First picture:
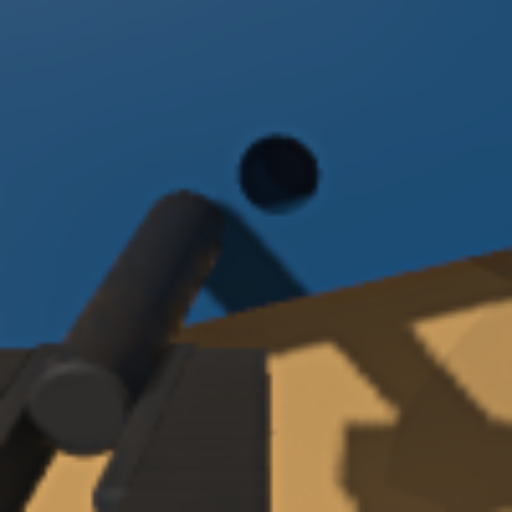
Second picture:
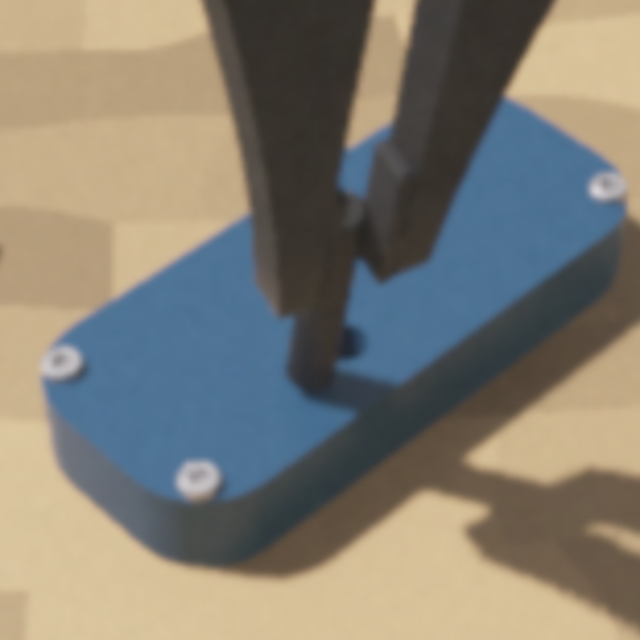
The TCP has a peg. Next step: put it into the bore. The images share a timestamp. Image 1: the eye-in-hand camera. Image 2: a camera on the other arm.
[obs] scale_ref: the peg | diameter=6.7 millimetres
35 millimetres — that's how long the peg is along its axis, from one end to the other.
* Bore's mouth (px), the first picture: [278, 174]
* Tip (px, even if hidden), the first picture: [187, 226]
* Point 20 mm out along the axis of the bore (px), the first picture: [231, 211]
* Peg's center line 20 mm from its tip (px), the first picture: [133, 319]
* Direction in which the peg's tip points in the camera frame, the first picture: [0.00, -0.28, 0.96]
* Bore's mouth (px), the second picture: [343, 342]
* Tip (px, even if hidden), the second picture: [309, 372]
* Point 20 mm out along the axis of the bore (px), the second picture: [343, 235]
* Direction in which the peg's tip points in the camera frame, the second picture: [-0.14, 0.55, 0.82]
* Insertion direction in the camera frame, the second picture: [-0.03, 0.66, 0.75]
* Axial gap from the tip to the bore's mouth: 1.9 mm
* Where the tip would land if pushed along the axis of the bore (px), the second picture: [310, 382]
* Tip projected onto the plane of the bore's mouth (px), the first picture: [192, 222]

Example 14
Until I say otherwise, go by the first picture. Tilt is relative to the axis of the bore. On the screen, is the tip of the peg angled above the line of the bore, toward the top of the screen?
Yes

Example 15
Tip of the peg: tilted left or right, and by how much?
Left by 2°

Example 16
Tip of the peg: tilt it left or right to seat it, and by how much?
Right by 2°

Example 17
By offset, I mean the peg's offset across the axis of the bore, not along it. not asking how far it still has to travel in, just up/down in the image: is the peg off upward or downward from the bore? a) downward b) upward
a

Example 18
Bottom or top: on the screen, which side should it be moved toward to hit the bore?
top

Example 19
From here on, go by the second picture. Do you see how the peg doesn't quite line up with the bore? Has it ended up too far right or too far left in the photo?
It's ended up too far left.

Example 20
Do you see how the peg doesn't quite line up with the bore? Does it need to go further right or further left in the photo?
It needs to go further right.
